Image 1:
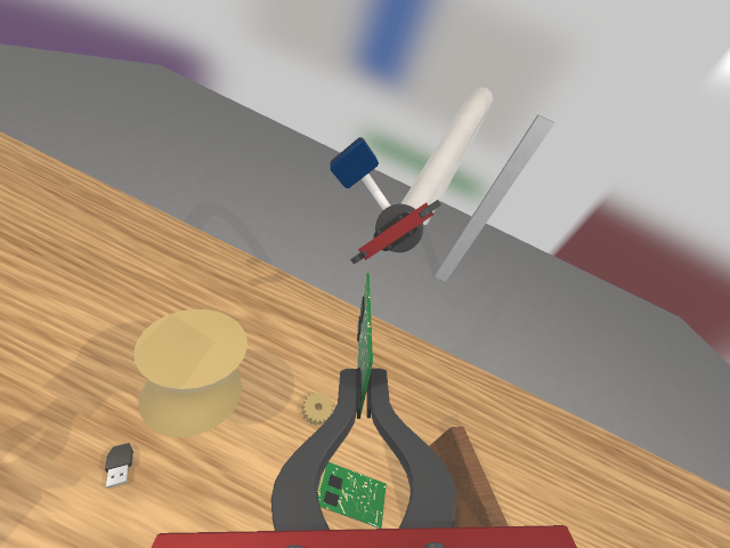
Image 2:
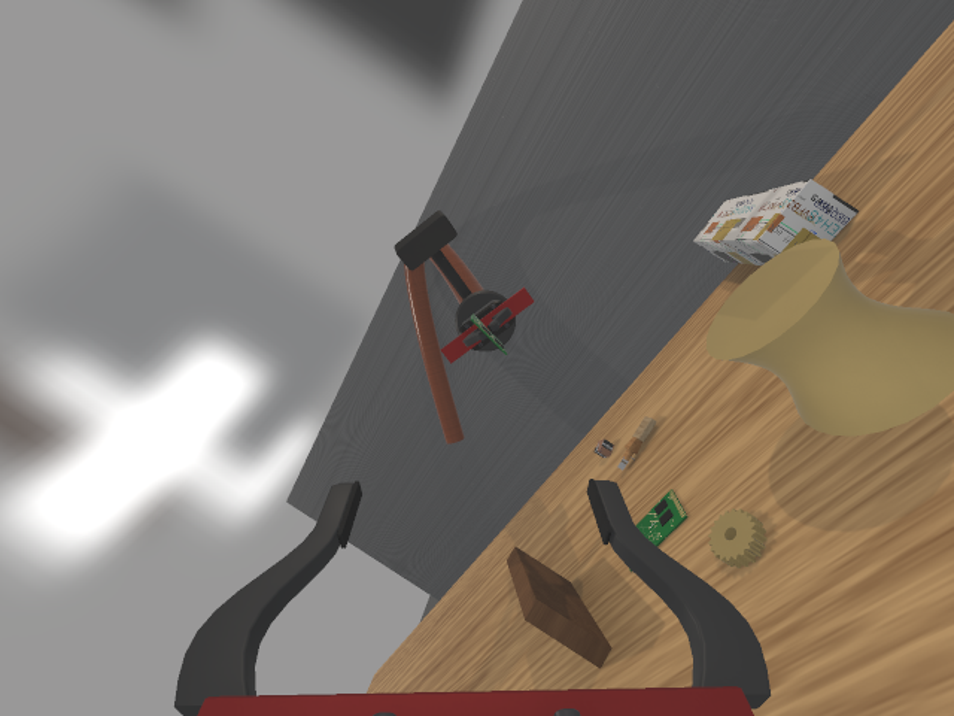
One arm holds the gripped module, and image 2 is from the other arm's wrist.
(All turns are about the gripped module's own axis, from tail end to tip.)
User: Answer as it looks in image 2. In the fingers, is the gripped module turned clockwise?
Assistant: no

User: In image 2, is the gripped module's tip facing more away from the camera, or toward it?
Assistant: toward

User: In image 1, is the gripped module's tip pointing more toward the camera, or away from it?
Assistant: away
